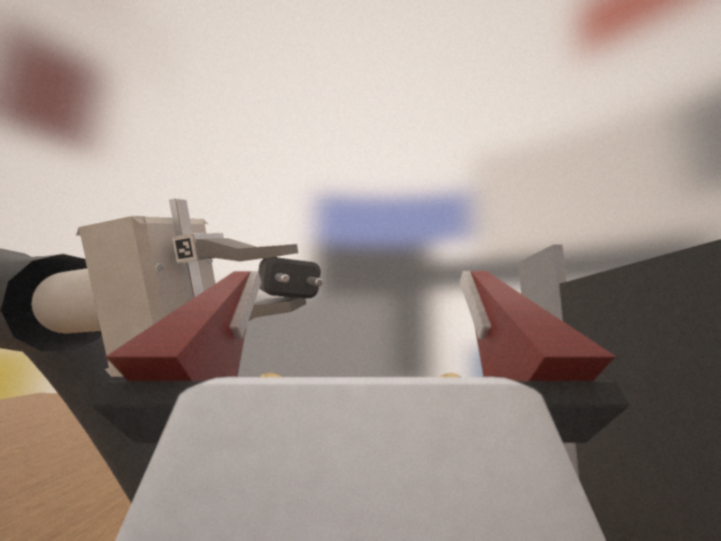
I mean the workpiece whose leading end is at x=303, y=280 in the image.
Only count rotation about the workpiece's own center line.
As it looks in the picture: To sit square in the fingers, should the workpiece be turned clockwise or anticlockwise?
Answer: anticlockwise

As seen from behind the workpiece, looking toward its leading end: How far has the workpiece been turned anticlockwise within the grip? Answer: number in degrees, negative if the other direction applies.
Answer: 16

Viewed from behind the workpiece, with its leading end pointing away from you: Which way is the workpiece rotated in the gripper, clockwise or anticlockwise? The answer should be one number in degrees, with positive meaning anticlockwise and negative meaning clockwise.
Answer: 16
